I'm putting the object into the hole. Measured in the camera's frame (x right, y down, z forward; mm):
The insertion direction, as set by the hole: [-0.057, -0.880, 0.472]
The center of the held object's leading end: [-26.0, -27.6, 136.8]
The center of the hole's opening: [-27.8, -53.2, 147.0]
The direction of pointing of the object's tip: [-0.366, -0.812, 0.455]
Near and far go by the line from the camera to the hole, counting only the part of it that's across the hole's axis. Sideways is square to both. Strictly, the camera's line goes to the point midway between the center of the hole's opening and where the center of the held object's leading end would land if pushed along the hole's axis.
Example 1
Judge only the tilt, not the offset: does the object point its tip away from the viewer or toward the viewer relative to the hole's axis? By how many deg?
5° away
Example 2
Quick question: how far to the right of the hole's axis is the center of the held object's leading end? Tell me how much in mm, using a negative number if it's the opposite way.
1
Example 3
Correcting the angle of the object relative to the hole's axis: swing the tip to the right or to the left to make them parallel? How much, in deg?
18° right
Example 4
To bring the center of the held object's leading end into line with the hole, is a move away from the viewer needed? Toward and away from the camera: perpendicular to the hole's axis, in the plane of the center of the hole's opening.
no
